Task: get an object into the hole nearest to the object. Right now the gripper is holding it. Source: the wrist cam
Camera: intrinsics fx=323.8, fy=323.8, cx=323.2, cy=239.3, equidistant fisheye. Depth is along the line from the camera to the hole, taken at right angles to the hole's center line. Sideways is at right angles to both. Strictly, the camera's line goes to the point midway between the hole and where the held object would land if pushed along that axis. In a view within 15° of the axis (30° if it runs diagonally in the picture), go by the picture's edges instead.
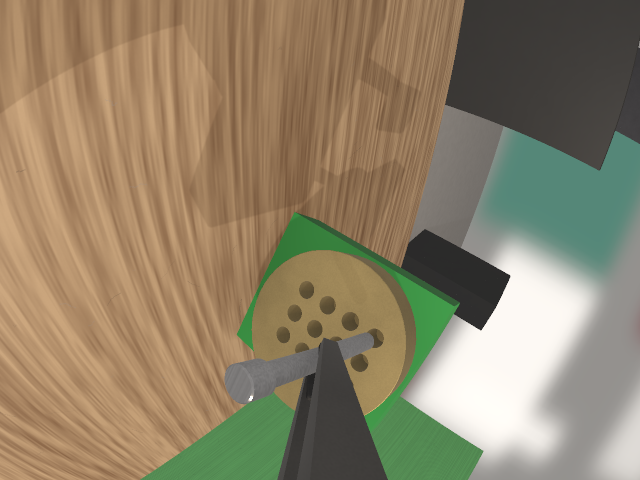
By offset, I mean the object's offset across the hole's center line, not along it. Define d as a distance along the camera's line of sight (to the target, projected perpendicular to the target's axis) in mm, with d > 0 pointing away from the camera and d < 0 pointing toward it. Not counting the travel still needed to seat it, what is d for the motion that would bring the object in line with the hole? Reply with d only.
2
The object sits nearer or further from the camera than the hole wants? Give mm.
Nearer, 2 mm.
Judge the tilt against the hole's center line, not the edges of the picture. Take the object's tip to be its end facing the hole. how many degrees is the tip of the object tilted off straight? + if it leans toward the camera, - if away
+1.8°
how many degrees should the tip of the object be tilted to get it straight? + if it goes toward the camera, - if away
-1.8°
